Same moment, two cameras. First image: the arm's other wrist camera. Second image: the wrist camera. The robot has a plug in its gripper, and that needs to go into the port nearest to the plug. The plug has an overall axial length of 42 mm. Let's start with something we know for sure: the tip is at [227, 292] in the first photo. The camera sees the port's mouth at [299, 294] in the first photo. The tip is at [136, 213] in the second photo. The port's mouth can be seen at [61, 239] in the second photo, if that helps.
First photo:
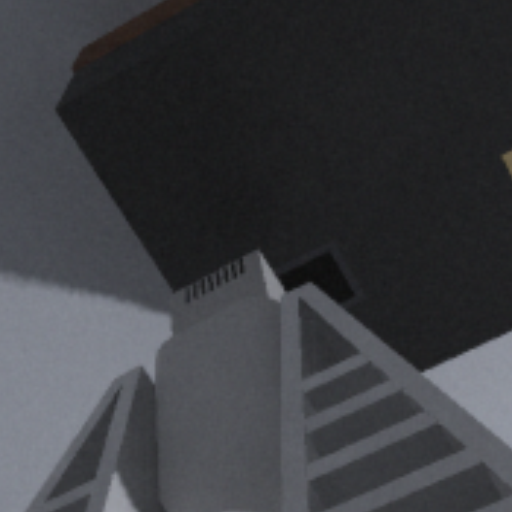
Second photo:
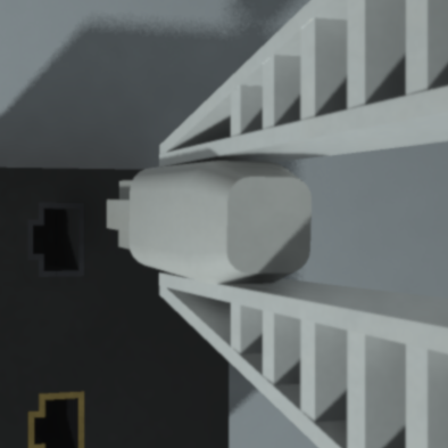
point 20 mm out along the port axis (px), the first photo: [309, 373]
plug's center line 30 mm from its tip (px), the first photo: [252, 455]
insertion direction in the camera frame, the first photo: [0.04, -0.38, 0.92]
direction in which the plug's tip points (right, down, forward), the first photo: [-0.05, -0.44, 0.90]
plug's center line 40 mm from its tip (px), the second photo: [260, 224]
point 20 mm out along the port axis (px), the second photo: [103, 243]
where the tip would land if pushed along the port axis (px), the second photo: [108, 214]
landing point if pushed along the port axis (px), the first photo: [228, 250]
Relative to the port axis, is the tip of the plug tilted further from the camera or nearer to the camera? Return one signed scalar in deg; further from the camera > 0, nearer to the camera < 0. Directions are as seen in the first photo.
-4.2
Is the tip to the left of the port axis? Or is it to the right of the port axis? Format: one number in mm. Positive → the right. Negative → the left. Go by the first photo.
-8.7
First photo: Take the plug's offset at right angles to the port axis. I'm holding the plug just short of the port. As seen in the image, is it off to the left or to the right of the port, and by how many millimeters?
To the left, 8.7 mm
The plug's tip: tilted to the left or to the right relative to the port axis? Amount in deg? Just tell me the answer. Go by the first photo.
left, 4.6°
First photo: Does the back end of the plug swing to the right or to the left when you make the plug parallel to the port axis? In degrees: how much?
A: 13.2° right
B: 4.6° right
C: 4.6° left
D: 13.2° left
C
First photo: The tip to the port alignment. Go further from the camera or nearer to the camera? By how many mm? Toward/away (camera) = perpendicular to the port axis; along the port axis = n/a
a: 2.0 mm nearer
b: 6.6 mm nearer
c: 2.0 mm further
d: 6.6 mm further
d
